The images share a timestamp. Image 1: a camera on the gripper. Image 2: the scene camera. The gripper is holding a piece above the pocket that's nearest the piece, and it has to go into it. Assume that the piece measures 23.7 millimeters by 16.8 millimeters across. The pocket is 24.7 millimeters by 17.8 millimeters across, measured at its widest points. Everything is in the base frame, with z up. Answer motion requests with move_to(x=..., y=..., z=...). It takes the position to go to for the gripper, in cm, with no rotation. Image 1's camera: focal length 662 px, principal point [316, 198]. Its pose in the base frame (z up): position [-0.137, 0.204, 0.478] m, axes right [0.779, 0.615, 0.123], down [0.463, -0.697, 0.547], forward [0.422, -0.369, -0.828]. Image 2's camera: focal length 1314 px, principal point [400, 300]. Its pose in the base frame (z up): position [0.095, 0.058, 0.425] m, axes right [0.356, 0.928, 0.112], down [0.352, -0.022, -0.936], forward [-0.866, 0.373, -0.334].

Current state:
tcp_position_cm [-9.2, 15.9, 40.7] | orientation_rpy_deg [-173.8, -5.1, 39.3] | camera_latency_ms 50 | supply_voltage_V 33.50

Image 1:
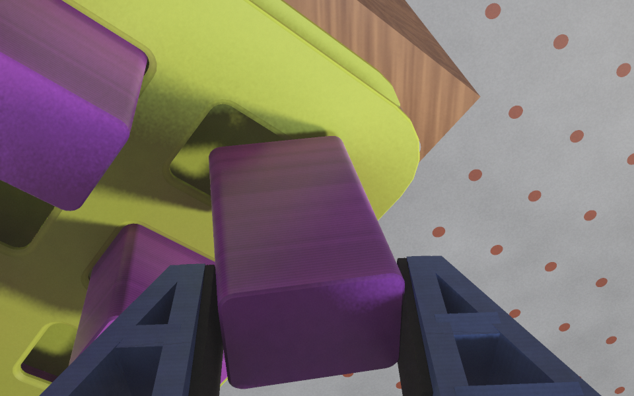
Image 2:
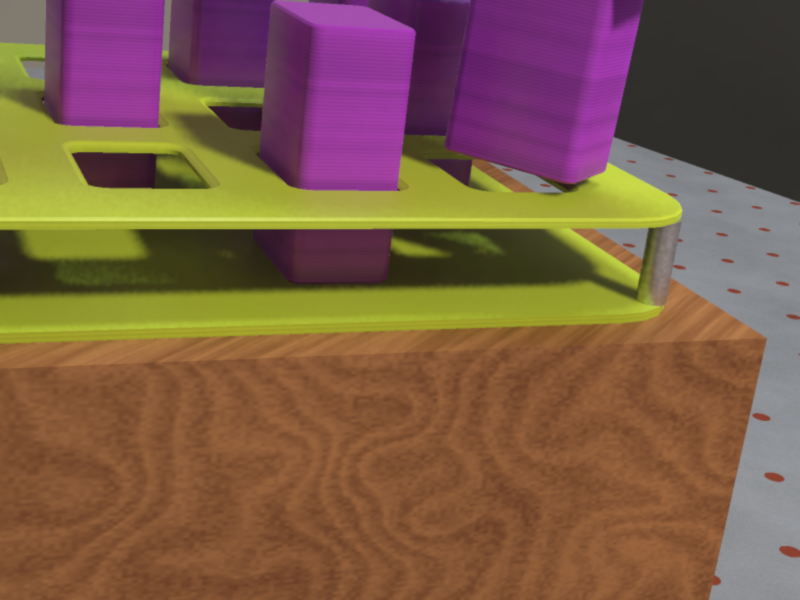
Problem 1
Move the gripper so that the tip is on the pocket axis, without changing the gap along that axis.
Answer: move_to(x=-9.7, y=15.6, z=40.7)
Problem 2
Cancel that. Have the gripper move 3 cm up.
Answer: move_to(x=-9.2, y=15.9, z=43.7)
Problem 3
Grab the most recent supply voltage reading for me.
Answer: 33.50 V
